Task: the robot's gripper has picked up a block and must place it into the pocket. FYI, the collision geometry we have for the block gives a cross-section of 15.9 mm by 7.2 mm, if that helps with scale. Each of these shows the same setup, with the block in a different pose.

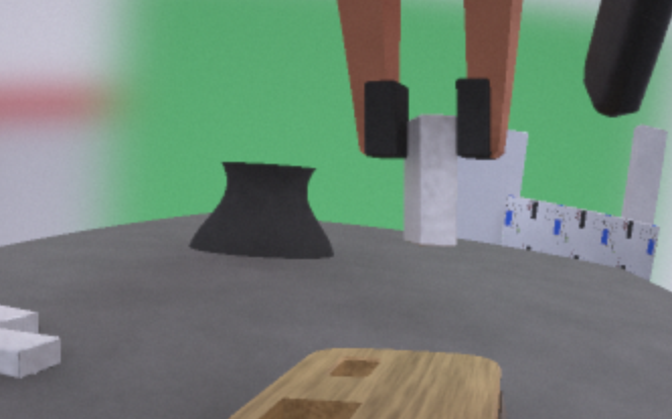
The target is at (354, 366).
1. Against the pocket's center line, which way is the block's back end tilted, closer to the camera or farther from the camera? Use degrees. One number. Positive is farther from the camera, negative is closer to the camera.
-0.4
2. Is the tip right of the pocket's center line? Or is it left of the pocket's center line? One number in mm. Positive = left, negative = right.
-15.2

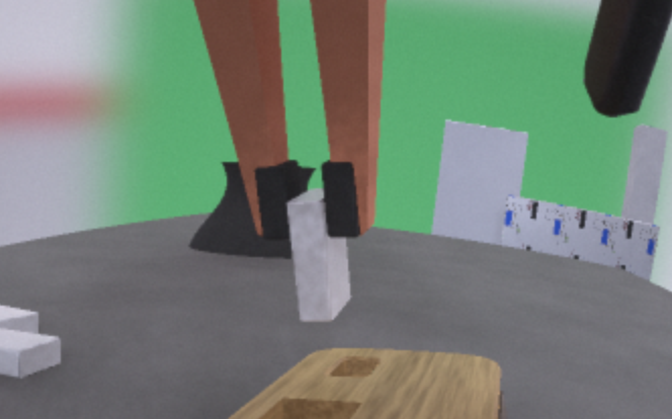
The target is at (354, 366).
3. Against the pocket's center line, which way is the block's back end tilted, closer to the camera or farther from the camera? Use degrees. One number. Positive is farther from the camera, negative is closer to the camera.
-10.2
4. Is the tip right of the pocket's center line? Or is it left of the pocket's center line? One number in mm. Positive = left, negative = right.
5.8

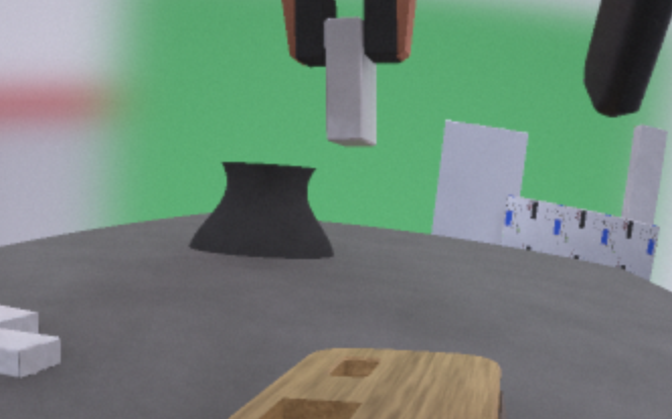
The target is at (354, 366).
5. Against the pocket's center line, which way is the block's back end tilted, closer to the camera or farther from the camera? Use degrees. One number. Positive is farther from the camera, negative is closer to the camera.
0.0
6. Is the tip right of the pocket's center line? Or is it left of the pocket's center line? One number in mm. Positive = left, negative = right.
0.0

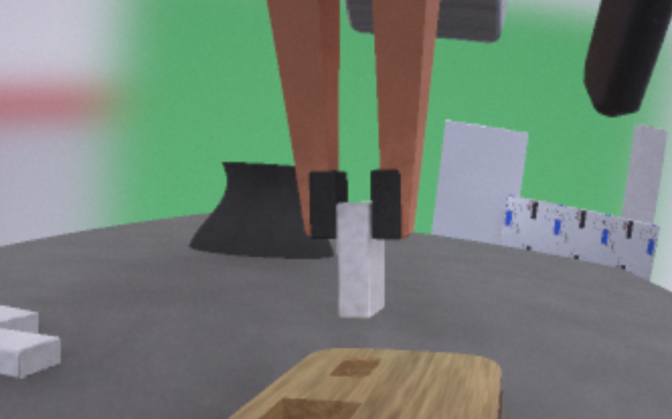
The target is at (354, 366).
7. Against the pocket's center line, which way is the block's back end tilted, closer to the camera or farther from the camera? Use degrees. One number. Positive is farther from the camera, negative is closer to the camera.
-1.0
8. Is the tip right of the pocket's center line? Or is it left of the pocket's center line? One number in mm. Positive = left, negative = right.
-1.9
